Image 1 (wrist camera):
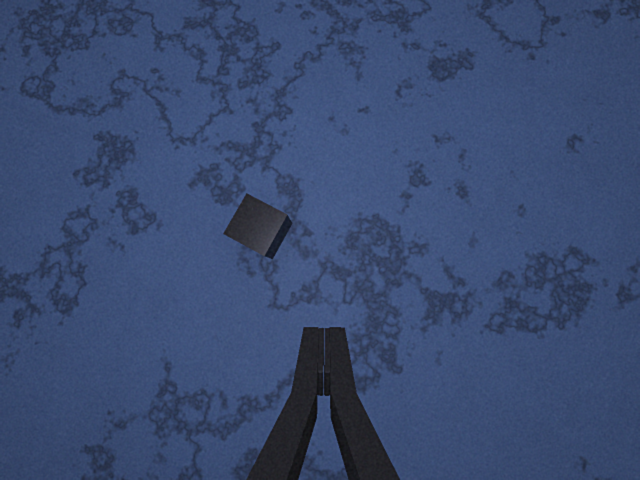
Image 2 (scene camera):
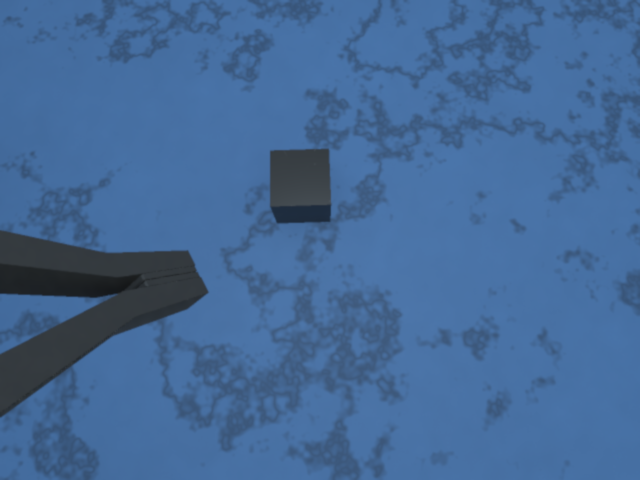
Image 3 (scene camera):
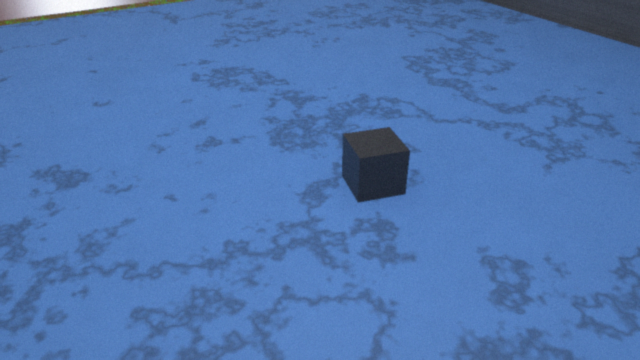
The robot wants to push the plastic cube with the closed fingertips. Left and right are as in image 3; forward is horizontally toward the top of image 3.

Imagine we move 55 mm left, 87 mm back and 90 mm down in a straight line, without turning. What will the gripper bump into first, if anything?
Nothing
